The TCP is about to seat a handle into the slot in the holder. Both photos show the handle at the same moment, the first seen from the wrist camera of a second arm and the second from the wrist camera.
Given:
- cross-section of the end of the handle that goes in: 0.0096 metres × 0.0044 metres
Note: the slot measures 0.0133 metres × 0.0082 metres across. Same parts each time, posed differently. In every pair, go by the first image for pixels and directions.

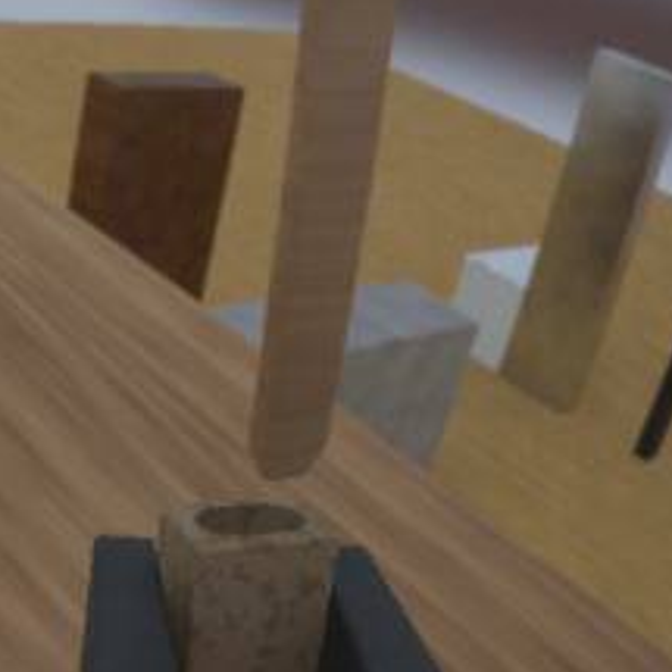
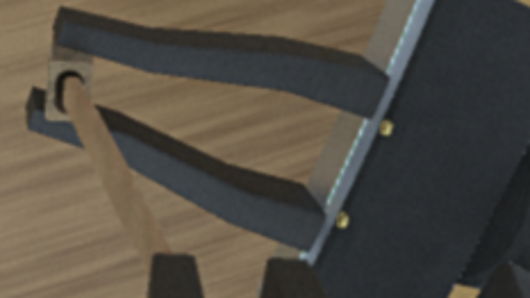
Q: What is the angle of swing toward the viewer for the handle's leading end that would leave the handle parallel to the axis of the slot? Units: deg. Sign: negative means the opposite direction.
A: +15

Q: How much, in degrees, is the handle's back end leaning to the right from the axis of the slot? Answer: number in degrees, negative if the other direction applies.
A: +2

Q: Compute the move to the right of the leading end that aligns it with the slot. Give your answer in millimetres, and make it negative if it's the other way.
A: -3.1

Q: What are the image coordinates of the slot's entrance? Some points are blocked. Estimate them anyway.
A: [250, 519]

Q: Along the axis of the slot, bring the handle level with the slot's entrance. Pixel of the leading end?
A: [277, 516]

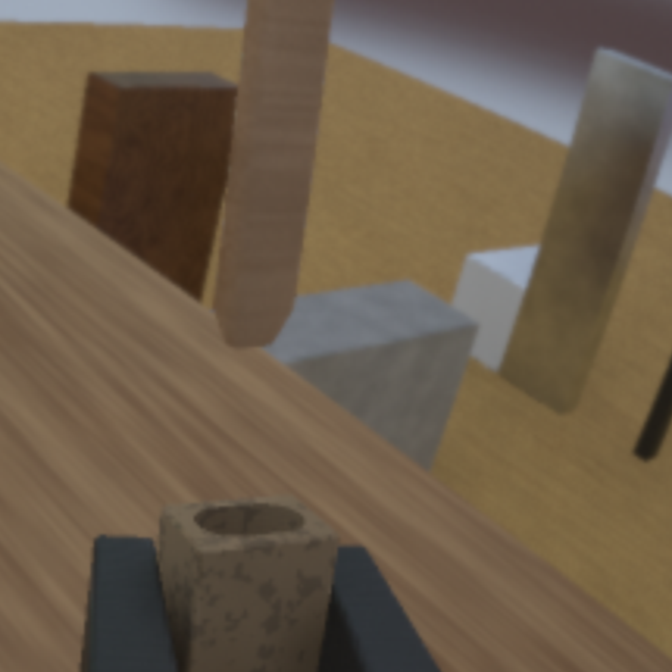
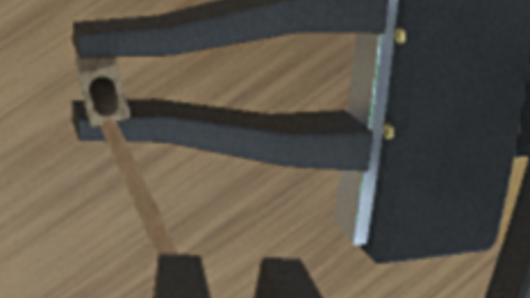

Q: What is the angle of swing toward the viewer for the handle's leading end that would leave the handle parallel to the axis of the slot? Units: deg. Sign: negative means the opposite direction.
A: +5

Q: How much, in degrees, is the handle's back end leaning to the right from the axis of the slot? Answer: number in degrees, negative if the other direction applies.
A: +2

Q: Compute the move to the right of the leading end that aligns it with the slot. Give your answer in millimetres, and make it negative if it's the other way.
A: +2.2

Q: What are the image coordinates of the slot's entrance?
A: [250, 519]

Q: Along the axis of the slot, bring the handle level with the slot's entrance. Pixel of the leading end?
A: [229, 521]

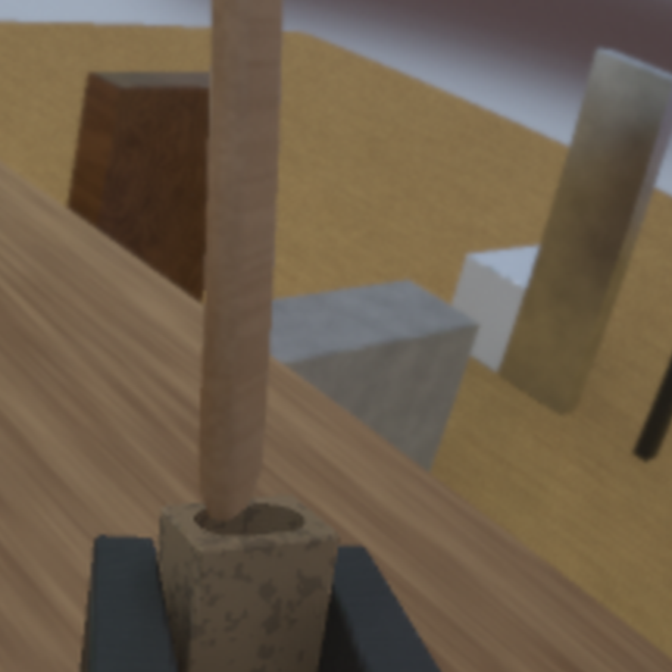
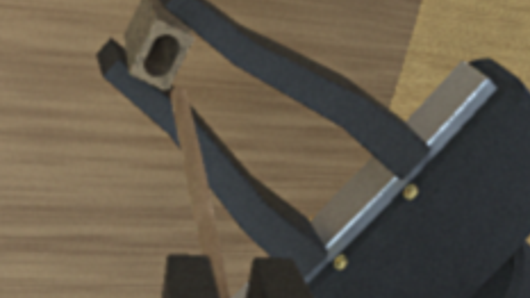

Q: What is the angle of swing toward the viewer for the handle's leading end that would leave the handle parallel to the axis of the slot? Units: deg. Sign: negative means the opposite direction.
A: +2

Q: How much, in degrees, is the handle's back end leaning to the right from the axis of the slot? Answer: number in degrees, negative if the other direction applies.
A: -3

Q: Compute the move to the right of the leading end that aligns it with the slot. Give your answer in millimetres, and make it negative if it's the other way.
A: +2.5

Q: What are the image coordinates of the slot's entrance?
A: [250, 519]

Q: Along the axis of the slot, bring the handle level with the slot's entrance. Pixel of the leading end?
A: [222, 557]
